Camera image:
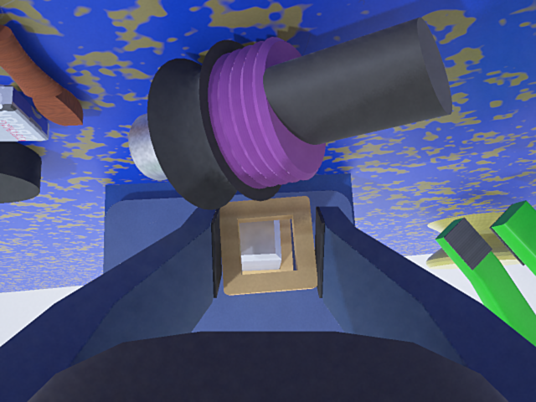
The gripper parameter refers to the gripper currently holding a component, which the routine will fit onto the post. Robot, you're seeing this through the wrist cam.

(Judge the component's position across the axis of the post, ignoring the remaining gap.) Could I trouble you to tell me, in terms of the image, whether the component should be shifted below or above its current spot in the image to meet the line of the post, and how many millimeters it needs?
Above, 5.3 mm
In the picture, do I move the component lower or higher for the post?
Move it higher in the picture.
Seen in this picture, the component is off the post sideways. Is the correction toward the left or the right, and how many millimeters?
Toward the left, 3.9 mm
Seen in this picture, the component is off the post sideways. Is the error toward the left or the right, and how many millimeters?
Toward the right, 3.9 mm
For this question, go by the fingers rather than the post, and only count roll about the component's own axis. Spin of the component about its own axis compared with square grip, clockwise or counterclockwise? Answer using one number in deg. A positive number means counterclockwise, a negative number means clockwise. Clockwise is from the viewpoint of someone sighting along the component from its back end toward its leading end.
5
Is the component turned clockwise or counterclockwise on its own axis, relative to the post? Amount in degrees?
2° counterclockwise
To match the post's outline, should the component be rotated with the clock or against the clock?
with
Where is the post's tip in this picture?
(256, 236)
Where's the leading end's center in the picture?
(267, 247)
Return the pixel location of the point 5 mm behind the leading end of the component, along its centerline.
(267, 245)
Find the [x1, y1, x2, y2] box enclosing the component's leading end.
[220, 200, 315, 295]
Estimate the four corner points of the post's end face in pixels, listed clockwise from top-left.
(237, 219), (273, 217), (275, 253), (238, 255)
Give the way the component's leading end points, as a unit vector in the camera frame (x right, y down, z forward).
[0.00, 0.21, 0.98]
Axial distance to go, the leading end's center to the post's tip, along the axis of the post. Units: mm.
Unclear when looking along the axis: probably 0 to 16 mm. A side view would help.
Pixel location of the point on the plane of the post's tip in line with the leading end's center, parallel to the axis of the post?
(267, 251)
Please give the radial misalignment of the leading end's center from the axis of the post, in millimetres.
6.6
